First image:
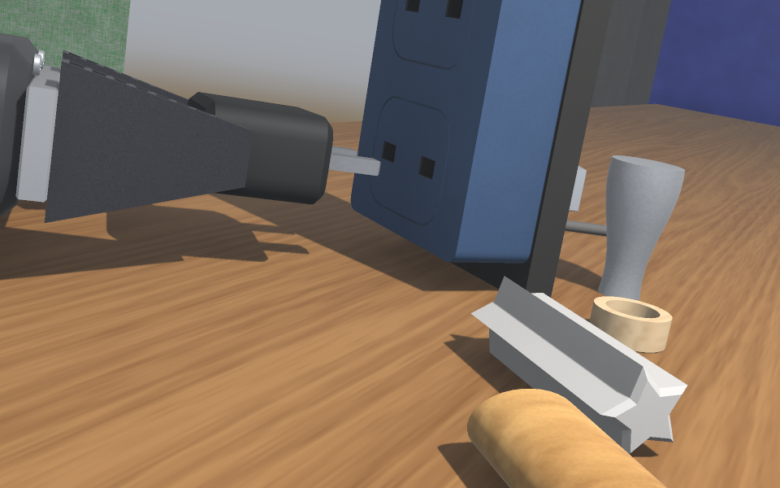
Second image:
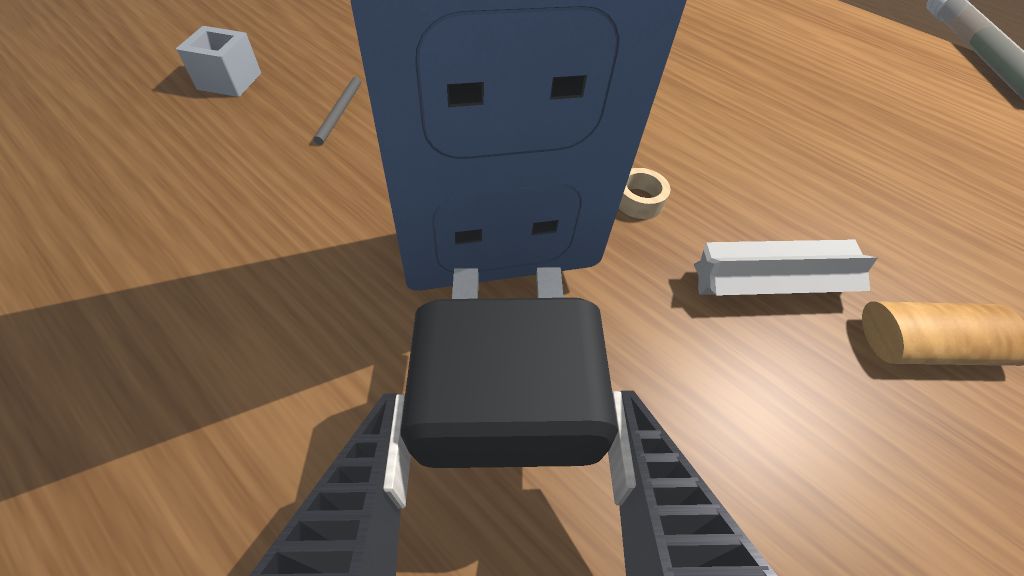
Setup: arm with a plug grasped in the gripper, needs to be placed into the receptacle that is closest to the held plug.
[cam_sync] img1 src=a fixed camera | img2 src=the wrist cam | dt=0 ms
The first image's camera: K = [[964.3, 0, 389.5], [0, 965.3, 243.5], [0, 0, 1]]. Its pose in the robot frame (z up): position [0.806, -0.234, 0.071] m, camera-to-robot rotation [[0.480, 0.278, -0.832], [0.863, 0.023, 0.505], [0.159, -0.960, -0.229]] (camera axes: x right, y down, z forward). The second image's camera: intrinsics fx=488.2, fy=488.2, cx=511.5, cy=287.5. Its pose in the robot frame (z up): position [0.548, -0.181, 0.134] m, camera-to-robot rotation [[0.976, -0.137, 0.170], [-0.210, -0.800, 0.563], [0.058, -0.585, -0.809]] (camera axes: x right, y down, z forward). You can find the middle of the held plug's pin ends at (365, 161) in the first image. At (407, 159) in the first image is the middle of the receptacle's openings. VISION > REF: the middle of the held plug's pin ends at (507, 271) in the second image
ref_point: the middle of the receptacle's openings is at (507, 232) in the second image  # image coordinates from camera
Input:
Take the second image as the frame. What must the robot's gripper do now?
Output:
Swing the plug's back end 11° right and 4° farther from the camera, pivoting on its tip. Turn it 3° clockwise, as seen from its back end. Shift the plug 2.8 mm right and 1.5 mm closer to the camera. Then slide it straight in.
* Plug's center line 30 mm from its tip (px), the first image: (261, 147)
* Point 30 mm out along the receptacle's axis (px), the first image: (312, 152)
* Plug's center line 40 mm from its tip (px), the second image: (509, 412)
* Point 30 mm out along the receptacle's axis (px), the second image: (532, 321)
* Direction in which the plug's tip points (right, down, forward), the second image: [-0.01, -0.80, 0.60]
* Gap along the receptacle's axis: 12.1 mm
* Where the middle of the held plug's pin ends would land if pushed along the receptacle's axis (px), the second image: (498, 238)
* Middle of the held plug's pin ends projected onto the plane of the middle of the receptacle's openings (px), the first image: (401, 164)
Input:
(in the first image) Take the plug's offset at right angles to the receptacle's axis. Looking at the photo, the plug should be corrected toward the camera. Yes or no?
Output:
Yes
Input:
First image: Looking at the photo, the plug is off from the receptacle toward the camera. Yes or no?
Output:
No
